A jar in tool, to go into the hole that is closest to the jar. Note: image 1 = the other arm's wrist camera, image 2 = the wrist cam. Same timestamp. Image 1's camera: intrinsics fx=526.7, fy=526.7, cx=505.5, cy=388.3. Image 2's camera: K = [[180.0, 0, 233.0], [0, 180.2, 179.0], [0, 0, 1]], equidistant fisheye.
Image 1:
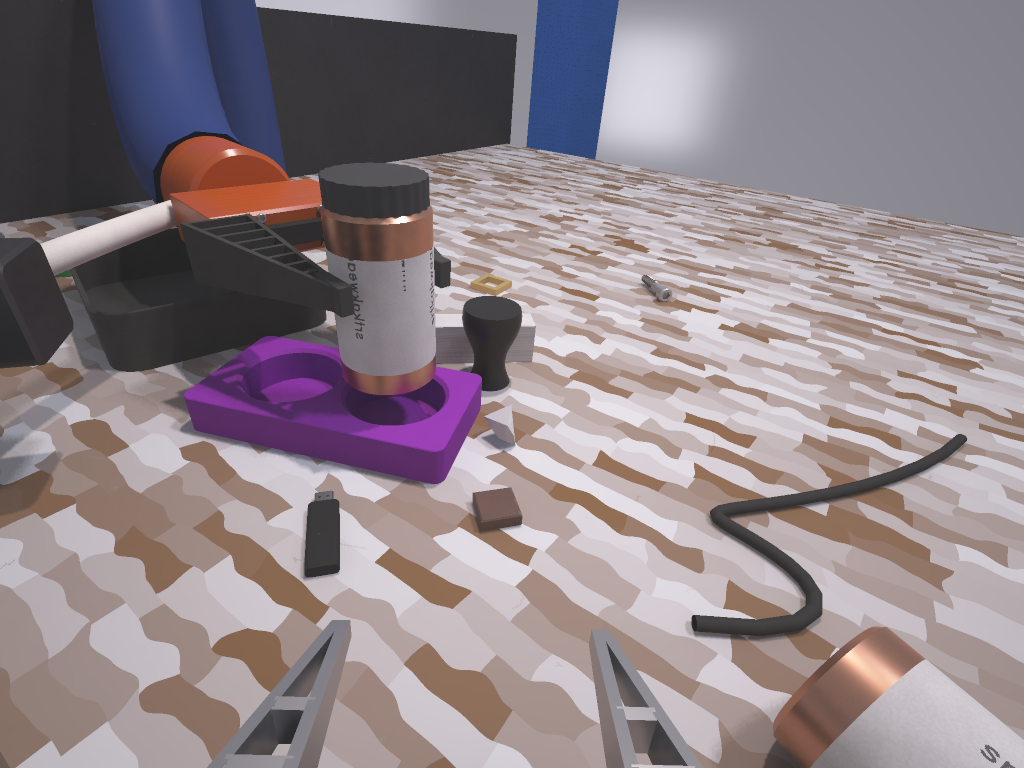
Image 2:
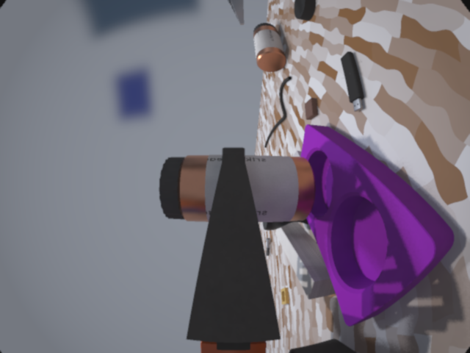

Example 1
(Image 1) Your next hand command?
Shift the jar 2 mm right and 3 mm toward the camera. Then push it straight in.
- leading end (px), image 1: (390, 372)
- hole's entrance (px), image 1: (396, 393)
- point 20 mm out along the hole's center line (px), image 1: (394, 360)
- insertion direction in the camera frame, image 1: [-0.07, 0.84, 0.55]
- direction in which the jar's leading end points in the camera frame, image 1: [-0.05, 0.83, 0.56]
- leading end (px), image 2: (302, 188)
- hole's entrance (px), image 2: (314, 183)
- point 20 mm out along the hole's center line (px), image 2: (290, 184)
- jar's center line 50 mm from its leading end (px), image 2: (235, 188)
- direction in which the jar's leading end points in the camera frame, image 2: [1.00, 0.01, 0.01]
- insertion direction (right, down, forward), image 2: [1.00, 0.00, 0.00]
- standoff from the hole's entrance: 11 mm
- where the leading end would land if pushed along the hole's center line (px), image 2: (315, 188)
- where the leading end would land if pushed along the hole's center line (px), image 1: (391, 390)
